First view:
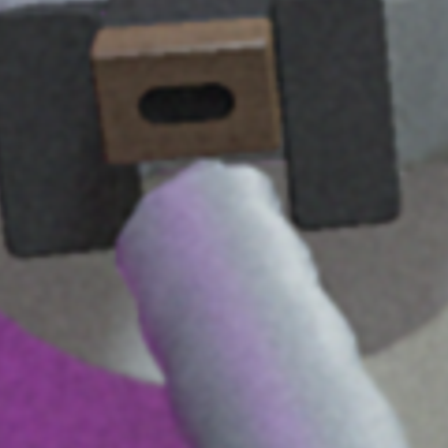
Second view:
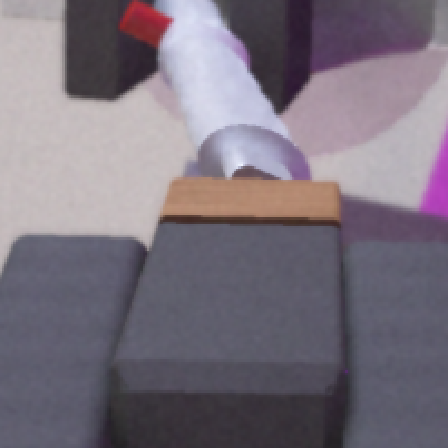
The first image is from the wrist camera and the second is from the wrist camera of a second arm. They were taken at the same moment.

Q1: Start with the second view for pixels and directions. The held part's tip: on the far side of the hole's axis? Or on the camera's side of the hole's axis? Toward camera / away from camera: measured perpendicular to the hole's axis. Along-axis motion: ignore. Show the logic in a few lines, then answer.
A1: The second view: tip at [264, 188], hole at [254, 230]
The first view: tip at [181, 193], hole at [186, 104]
Let g be the gap along the axis, d the offset away from the second view's camera, and s the offset to the right in the second view
s ≈ 0.4 mm
In the second view it looks 3.8 mm out along the axis: 0.5 g - 0.87 d = 3.8
In the first view it looks 6.5 mm out along the axis: 0.34 g + 0.89 d + 0.3 s = 6.5
Solving: g = 12.1 mm, d = 2.6 mm
Answer: Far side

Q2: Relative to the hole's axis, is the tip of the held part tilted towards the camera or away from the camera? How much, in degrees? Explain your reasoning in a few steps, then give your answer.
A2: Tip at [264, 188]
50 mm back along its center line: [203, 62]
If it were straight, that would be at [285, 19]
The difference has a component of 48.1 px away from the camera
At about 6.68 px/mm, that's 48.1 / 6.68 = 7.2 mm
Its tail end leans asin(7.2 / 50) = 8° that way, so its tip points towards the camera
Answer: 8 deg towards

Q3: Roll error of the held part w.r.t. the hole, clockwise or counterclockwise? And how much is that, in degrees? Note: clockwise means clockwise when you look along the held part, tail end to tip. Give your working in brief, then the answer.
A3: Across its tip, its midline runs from [256, 203] to [272, 173]
Matched to the hole, that would run from [264, 204] to [264, 172]
So it's rolled about 27° counterclockwise
Answer: 27 deg counterclockwise

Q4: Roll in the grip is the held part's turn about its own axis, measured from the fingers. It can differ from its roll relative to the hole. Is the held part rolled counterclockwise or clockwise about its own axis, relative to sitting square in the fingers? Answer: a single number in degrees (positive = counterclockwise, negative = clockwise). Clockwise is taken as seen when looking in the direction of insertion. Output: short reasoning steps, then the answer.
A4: Across its tip, its midline runs from [256, 203] to [272, 173]
Square in the fingers, that would run from [264, 204] to [265, 172]
So it's rolled about 26° counterclockwise
Answer: 26
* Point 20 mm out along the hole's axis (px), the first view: [173, 203]
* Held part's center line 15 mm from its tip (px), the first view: [228, 298]
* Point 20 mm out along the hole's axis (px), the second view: [268, 126]
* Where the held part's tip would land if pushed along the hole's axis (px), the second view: [255, 259]
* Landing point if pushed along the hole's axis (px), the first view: [188, 135]

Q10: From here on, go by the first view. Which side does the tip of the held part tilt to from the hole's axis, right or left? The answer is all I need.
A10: Left

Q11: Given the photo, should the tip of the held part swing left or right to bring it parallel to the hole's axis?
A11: Right
